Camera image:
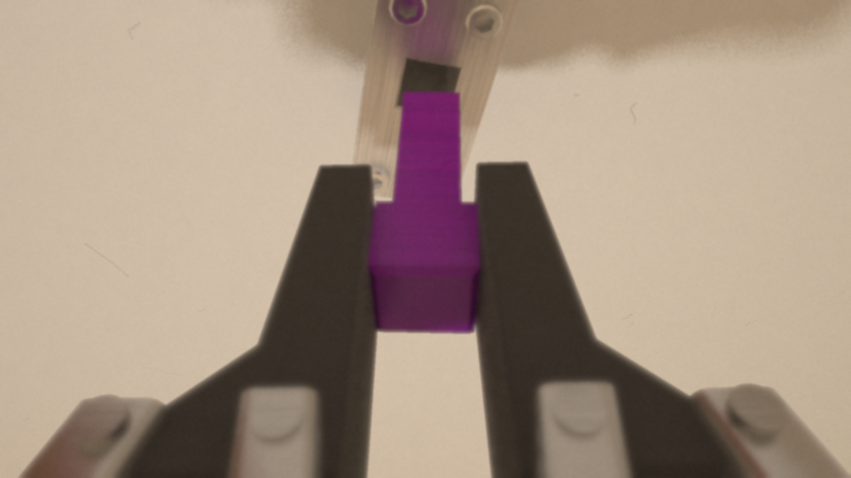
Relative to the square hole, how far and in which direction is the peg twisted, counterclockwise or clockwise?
It's twisted 12° counterclockwise.
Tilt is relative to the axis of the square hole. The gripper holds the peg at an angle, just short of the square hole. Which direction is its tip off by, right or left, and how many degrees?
Right, 2 degrees
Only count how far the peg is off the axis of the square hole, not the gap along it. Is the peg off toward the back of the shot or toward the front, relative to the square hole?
Toward the back
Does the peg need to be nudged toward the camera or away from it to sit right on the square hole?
Toward it
